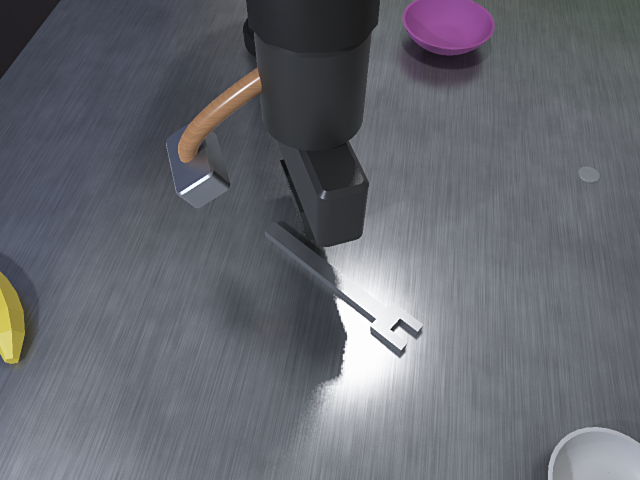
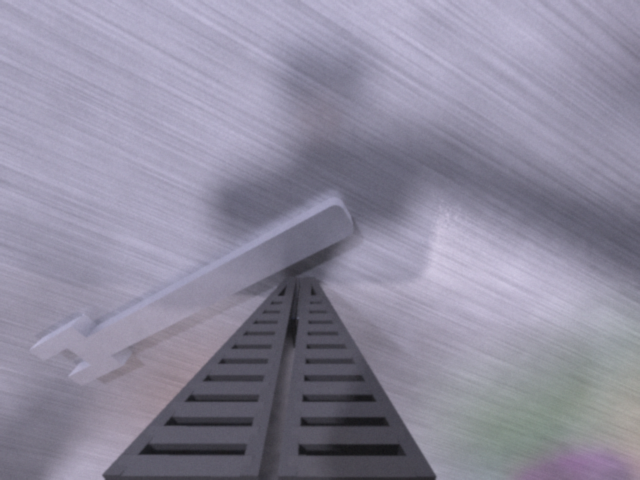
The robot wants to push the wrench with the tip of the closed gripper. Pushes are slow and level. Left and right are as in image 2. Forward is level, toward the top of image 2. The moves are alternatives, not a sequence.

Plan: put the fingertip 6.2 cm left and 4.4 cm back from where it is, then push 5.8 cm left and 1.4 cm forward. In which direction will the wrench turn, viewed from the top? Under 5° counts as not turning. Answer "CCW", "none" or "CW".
CW

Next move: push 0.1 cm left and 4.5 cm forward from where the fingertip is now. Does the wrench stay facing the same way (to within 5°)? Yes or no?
No

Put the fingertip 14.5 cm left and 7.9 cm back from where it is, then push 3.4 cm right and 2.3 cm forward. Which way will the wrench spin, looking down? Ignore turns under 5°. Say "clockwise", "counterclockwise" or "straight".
straight

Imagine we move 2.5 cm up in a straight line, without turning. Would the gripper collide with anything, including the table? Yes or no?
No

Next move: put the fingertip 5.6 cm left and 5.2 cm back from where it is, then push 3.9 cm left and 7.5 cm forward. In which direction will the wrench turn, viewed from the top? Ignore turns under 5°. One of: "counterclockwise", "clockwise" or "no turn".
clockwise

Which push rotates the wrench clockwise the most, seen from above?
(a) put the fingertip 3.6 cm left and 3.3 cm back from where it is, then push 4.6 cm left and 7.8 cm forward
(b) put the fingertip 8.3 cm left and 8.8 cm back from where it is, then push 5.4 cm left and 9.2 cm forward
(b)
